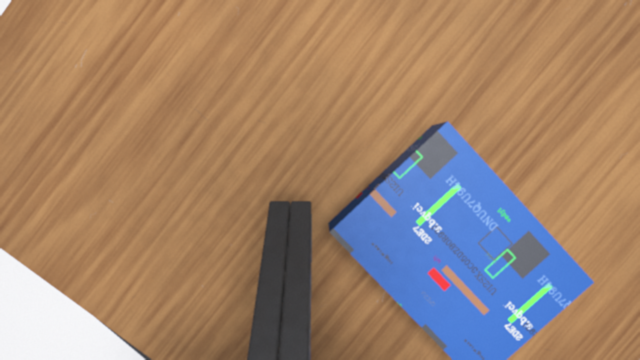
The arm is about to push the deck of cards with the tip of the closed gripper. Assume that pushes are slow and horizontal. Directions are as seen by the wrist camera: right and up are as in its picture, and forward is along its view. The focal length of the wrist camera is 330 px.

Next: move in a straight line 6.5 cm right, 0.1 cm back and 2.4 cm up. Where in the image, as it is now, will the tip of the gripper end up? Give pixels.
(457, 155)

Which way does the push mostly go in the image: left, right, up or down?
right

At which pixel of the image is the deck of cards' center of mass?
(453, 251)

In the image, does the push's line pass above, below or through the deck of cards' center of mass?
Above it

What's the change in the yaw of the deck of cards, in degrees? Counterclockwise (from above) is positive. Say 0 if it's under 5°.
-43

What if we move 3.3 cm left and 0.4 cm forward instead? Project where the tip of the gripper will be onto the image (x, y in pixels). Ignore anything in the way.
(210, 216)

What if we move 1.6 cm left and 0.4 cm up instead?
(251, 208)
